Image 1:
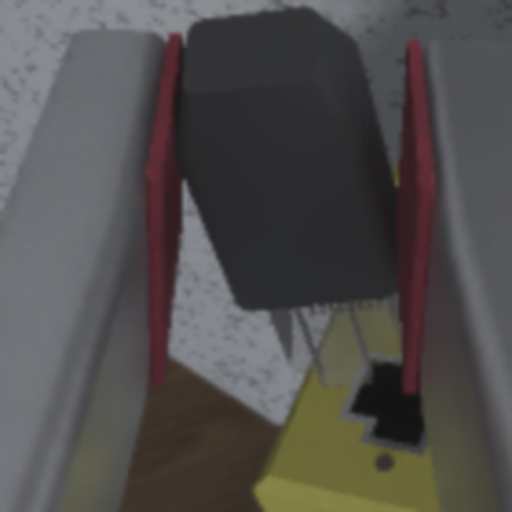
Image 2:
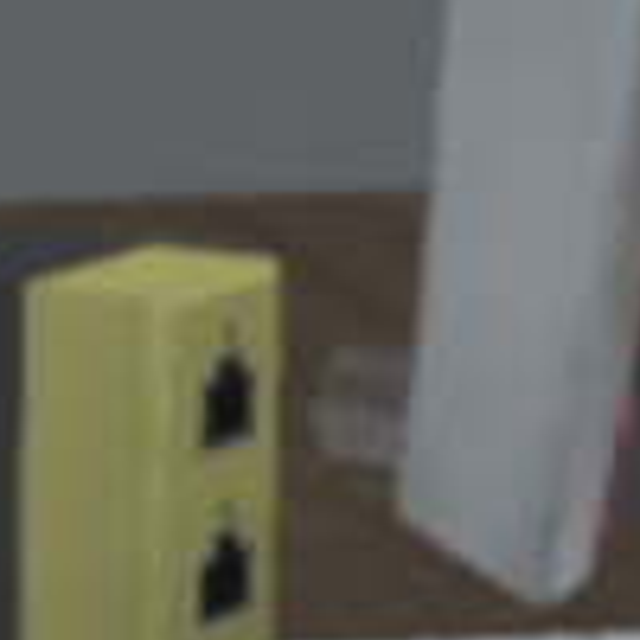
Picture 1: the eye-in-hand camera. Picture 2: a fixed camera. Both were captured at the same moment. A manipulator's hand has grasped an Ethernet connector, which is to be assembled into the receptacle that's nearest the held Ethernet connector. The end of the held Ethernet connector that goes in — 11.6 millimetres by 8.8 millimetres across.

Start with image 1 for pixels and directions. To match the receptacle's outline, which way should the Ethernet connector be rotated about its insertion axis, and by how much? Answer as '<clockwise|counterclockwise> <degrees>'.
clockwise 20
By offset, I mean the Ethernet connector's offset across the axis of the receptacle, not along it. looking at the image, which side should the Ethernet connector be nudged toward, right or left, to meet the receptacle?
right
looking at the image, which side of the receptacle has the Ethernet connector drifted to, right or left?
left
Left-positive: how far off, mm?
4.3 mm
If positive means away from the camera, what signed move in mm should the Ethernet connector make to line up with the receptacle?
-2.0 mm
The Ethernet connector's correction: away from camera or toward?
Toward the camera.
